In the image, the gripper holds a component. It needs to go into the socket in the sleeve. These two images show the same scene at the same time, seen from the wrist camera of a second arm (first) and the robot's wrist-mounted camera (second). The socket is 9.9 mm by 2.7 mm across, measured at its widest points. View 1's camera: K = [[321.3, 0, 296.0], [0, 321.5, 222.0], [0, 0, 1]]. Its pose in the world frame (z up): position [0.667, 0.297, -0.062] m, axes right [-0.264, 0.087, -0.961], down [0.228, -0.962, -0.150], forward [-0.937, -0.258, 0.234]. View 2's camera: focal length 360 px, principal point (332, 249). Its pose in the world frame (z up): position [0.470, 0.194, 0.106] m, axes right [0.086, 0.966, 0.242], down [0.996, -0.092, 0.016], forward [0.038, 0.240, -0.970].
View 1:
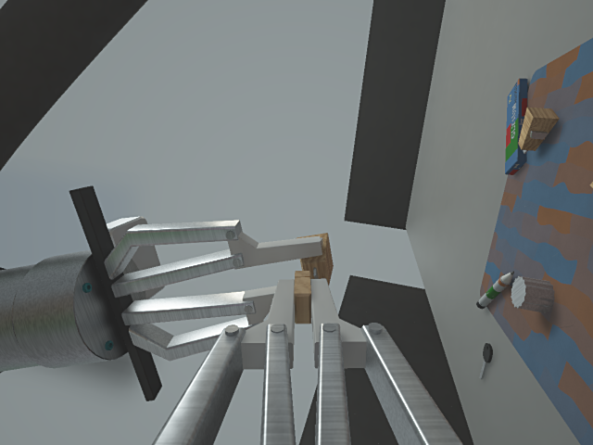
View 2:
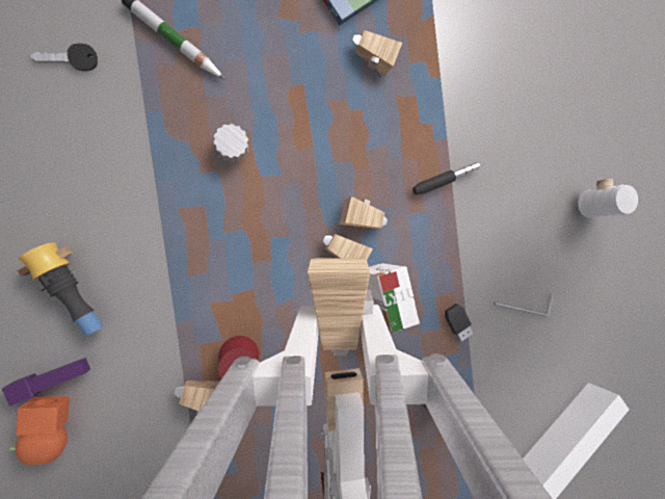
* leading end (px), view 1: (316, 280)
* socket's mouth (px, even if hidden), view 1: (302, 284)
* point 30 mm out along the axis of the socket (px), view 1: (302, 261)
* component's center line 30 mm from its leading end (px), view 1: (315, 257)
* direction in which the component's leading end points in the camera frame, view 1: [-0.04, 0.27, -0.96]
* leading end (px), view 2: (339, 354)
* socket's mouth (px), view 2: (343, 375)
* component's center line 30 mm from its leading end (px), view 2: (338, 286)
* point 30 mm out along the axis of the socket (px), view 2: (342, 307)
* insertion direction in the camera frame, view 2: [0.02, 0.96, 0.28]
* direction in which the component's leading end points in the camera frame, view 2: [0.02, 0.97, 0.26]
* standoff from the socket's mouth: 5.2 mm
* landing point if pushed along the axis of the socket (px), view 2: (339, 365)
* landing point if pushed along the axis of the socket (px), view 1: (316, 284)

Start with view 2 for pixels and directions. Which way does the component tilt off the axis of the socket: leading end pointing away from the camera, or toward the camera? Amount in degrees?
toward, 1.6°

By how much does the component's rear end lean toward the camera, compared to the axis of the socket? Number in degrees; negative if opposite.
-1.6

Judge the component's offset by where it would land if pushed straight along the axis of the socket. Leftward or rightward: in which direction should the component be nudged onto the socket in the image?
Rightward

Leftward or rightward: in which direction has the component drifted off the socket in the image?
Leftward

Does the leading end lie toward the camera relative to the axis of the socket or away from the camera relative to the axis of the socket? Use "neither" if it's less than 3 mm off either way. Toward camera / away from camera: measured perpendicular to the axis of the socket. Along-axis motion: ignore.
away

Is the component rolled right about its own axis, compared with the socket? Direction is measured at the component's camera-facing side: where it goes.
no

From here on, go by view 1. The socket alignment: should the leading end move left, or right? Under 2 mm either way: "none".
left

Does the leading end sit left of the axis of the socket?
no
